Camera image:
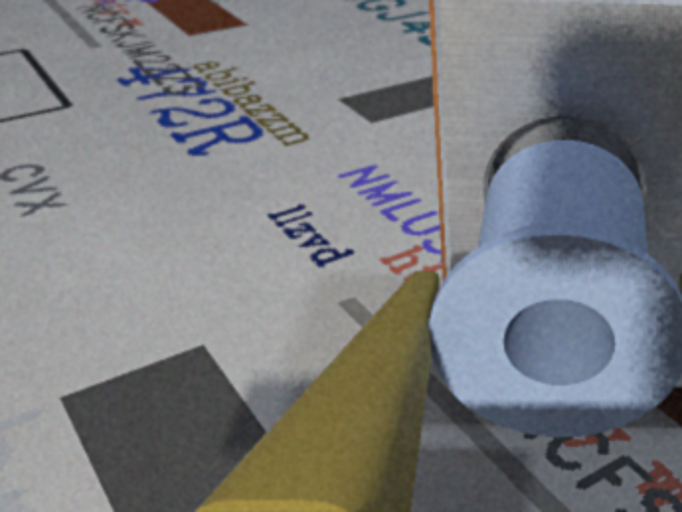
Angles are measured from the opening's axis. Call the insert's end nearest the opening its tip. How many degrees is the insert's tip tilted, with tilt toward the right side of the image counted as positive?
2°

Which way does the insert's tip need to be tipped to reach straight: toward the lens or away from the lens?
Away from the lens, by 2°.
